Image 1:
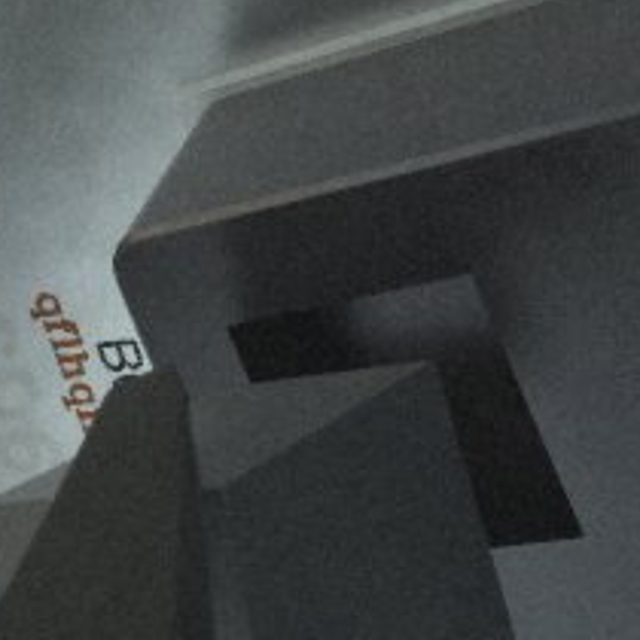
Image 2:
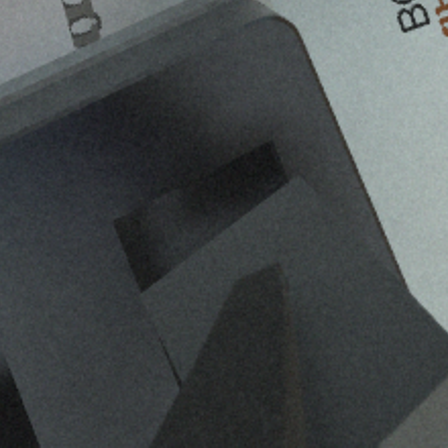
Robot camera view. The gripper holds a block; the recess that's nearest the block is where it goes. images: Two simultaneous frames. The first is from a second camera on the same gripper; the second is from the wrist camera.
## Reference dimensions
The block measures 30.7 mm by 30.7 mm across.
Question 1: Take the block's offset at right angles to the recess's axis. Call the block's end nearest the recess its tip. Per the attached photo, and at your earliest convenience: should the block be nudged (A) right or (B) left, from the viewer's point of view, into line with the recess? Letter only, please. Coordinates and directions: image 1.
A
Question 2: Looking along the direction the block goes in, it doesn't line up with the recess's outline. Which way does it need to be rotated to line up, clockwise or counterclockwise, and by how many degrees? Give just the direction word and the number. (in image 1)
clockwise 2
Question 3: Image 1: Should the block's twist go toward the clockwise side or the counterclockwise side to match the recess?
clockwise
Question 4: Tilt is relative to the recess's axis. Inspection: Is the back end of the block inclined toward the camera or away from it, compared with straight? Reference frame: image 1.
The back end is inclined 14° toward the camera.
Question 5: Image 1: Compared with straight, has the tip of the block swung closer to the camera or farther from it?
farther
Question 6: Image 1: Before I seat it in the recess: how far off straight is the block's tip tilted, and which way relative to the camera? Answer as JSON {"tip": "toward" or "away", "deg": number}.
{"tip": "away", "deg": 14}
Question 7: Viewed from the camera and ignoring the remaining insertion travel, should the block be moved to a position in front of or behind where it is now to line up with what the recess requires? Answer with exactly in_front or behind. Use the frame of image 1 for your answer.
in_front
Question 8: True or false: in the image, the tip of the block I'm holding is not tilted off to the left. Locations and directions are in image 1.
True
